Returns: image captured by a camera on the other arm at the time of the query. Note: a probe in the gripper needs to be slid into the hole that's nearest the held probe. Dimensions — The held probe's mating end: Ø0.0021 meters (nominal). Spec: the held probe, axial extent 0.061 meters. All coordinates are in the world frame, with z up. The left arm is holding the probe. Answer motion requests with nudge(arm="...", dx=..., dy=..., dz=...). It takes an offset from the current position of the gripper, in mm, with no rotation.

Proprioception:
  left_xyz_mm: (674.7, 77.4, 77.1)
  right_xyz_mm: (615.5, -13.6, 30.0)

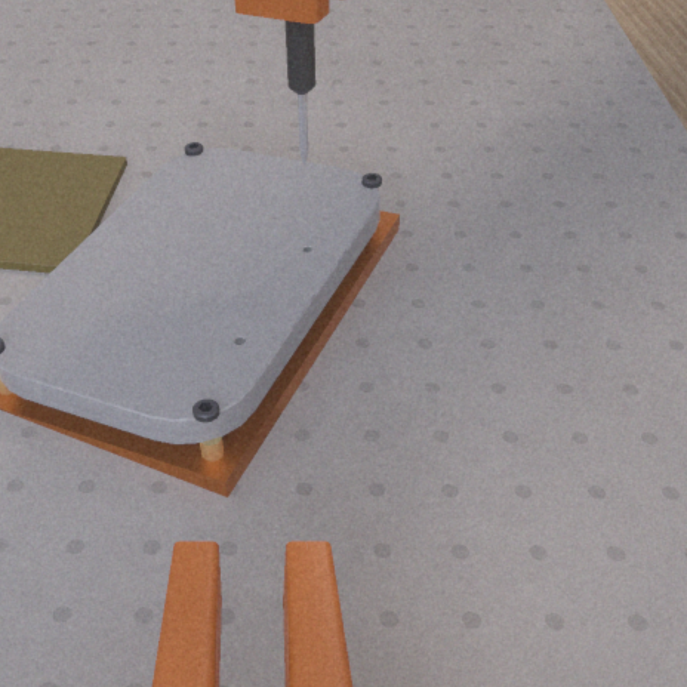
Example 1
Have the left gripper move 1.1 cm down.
nudge(arm="left", dx=0.0, dy=0.0, dz=-11.0)
